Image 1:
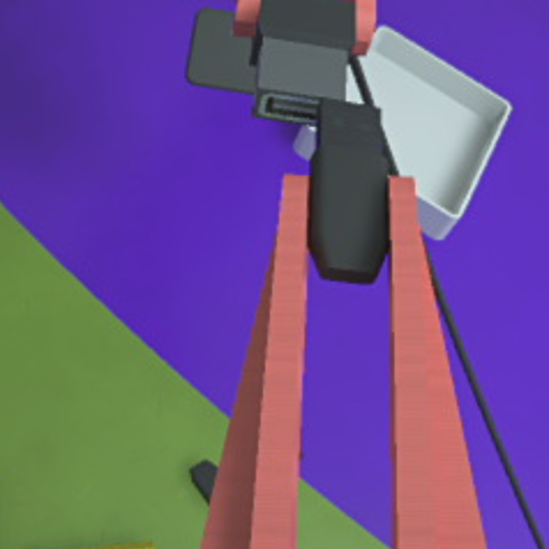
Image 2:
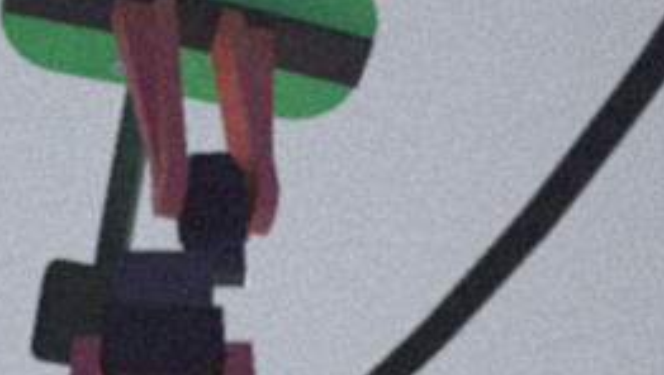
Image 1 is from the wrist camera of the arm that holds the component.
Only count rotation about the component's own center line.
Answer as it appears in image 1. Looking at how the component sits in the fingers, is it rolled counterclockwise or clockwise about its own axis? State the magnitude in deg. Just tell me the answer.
Clockwise, 16.3°
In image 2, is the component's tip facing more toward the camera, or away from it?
Toward
